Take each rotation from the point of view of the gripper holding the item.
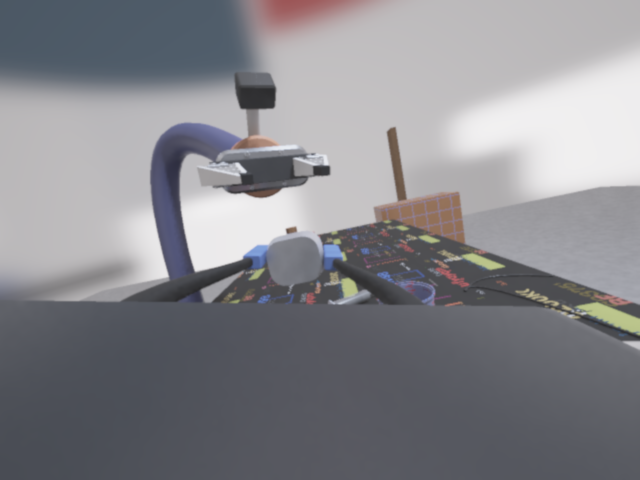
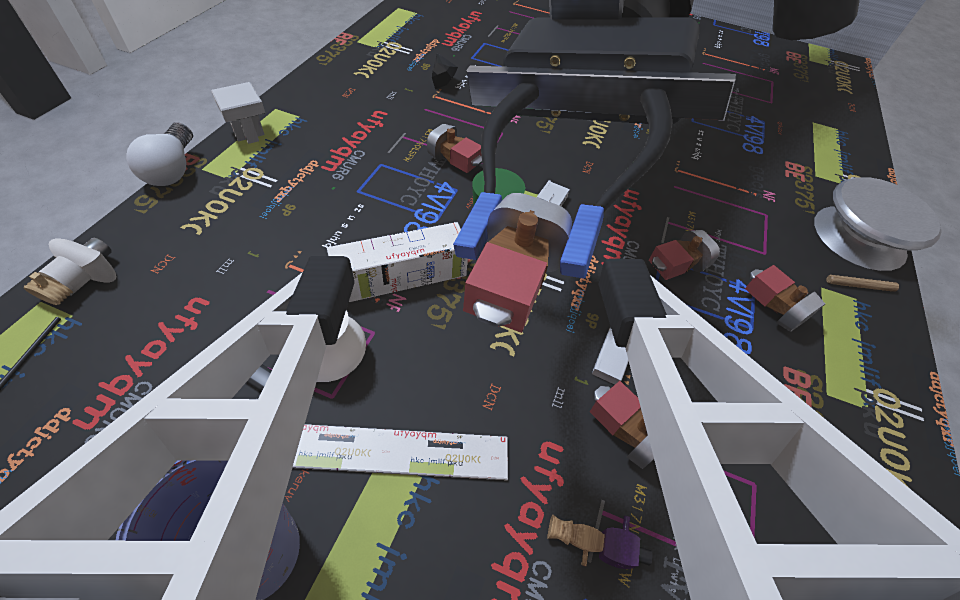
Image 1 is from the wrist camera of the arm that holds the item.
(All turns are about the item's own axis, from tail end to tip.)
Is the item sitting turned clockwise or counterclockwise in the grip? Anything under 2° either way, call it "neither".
counterclockwise
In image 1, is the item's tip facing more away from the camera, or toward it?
away
